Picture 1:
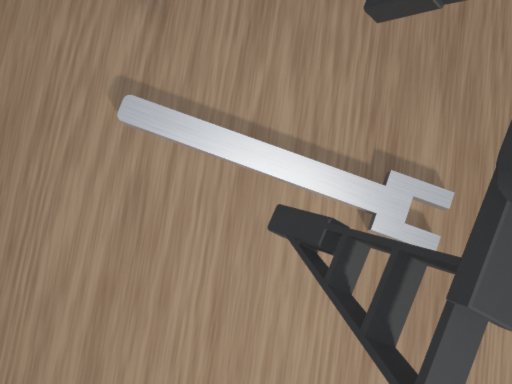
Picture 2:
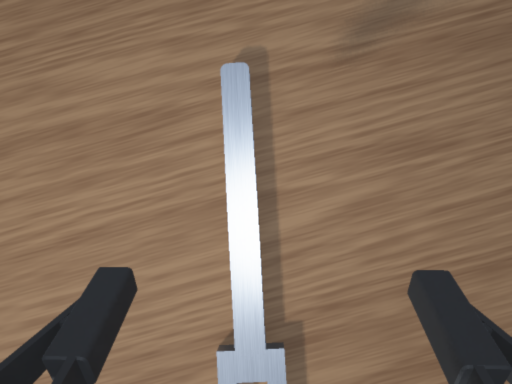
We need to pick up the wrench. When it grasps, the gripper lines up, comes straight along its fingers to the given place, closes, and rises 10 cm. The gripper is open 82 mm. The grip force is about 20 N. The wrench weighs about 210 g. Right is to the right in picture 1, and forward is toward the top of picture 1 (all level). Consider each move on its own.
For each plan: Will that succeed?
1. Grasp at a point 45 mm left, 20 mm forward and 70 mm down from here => Yes
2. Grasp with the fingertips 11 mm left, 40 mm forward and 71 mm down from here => No
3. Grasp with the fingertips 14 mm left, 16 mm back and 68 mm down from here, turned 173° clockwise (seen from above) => Yes
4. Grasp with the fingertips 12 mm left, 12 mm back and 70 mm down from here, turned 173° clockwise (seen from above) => Yes
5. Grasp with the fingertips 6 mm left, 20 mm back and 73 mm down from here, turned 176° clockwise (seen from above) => Yes
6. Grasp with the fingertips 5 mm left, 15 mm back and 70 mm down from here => Yes
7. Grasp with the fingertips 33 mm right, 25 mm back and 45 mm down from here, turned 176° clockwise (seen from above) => No
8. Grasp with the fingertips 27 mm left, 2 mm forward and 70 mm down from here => Yes
